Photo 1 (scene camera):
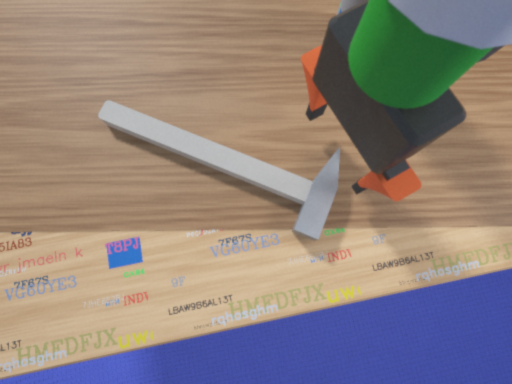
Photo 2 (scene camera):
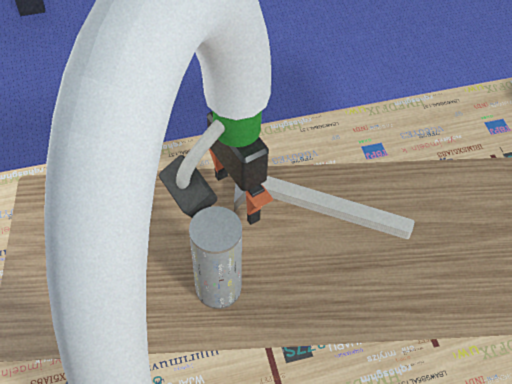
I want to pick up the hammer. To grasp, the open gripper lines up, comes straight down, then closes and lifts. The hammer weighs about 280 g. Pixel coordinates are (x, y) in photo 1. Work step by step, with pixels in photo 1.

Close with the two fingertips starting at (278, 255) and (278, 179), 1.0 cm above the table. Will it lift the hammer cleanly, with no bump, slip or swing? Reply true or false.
Way in: a finger hits the hammer at (287, 176).
Answer: false
